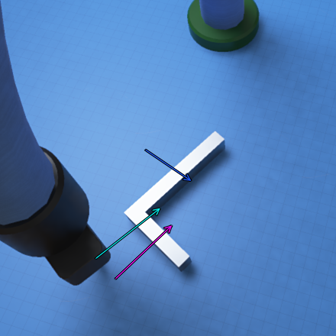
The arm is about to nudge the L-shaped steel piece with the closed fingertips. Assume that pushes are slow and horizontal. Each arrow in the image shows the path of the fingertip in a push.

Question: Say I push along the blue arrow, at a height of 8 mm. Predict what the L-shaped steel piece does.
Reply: It slides, and turns clockwise by about 20° (seen from above).
